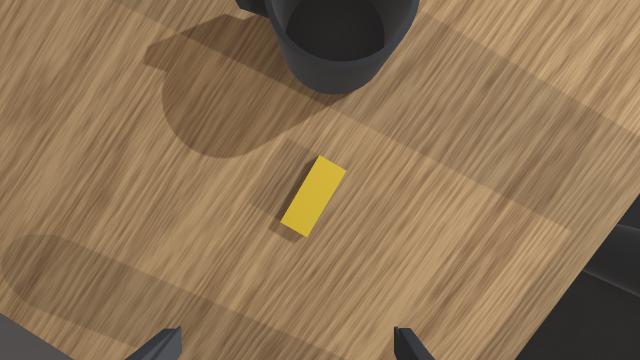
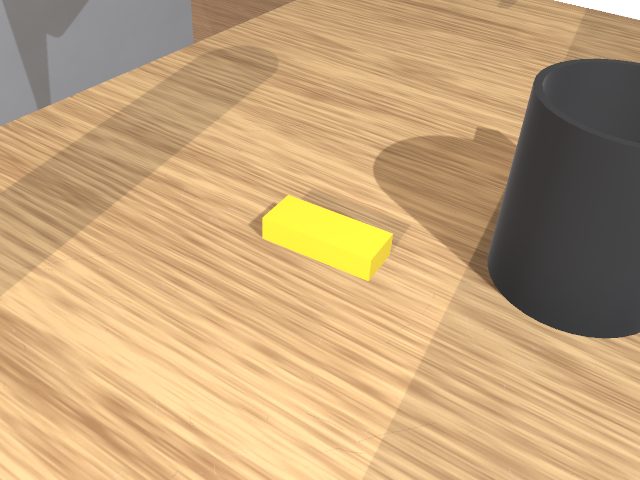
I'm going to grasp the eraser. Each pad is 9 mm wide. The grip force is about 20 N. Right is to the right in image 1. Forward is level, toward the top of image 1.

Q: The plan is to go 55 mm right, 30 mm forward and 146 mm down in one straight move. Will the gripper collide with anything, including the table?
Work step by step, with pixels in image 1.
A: Path of the gripper's tip: (287, 339) to (383, 194)
Height above the table: 168 mm to 22 mm
Nothing is in the way.
Answer: No.
